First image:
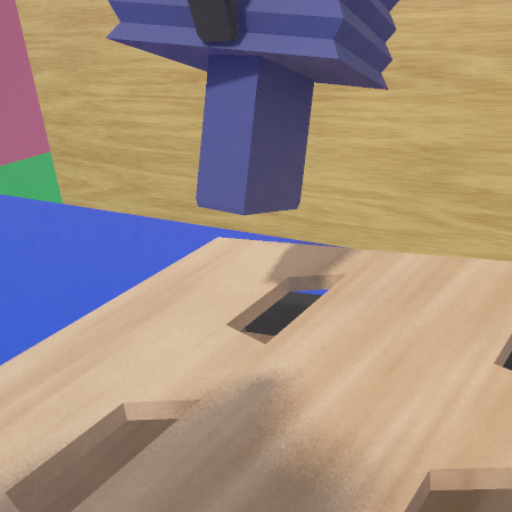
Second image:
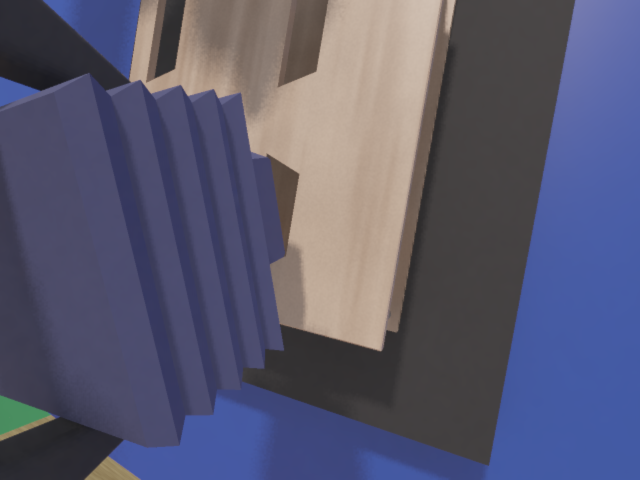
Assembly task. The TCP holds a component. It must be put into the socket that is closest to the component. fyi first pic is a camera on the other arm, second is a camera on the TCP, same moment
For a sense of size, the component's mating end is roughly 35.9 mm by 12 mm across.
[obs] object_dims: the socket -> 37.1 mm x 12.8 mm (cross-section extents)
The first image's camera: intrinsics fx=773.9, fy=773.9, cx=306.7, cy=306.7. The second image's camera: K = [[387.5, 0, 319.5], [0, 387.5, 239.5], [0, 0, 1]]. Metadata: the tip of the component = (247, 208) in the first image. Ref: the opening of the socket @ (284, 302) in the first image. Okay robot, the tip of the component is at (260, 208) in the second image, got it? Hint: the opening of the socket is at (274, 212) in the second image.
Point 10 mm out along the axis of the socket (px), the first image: (278, 259)
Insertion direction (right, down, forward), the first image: [0.10, 0.91, 0.40]
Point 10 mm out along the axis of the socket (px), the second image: (259, 209)
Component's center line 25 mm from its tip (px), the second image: (190, 229)
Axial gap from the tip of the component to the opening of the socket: 20.7 mm
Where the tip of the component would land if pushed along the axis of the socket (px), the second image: (292, 215)
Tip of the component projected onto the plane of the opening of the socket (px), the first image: (259, 299)
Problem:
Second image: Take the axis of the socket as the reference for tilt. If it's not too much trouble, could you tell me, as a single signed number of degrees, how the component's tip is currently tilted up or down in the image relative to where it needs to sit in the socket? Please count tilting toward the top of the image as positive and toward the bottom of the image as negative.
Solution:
+17°
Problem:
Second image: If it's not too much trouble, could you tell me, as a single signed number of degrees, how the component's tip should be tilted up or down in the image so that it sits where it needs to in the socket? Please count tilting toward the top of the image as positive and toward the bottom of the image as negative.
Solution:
-17°
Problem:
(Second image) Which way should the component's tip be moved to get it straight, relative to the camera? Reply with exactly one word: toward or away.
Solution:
away
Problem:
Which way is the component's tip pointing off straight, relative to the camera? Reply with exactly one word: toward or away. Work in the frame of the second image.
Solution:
toward
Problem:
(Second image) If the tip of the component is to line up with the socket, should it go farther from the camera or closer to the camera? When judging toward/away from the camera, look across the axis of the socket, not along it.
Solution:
Farther
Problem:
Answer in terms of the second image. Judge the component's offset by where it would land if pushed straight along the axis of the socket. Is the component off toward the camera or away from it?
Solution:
toward
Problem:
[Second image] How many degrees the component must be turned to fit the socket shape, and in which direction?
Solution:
12° clockwise
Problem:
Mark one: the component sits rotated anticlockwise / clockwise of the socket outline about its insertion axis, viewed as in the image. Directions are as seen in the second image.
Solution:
anticlockwise
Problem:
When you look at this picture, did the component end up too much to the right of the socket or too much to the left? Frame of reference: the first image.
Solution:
left
